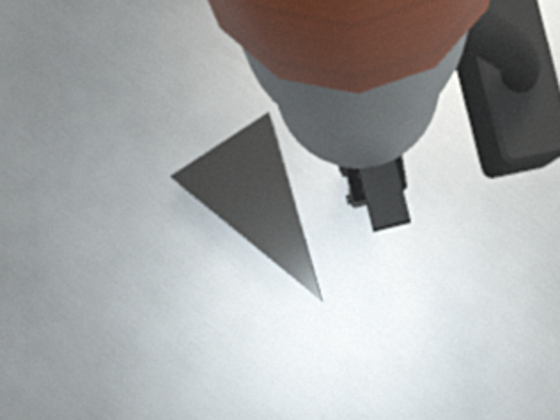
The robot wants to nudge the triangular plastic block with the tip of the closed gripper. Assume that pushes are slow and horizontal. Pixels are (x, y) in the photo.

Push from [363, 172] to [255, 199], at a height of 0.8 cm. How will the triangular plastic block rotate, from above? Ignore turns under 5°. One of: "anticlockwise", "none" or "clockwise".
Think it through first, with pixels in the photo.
In the photo, it goes mostly left.
The center of mass is at [255, 199].
The push's line passes through the center of mass.
Pushing left, through the center of mass, slides it with almost no turn.
Answer: none
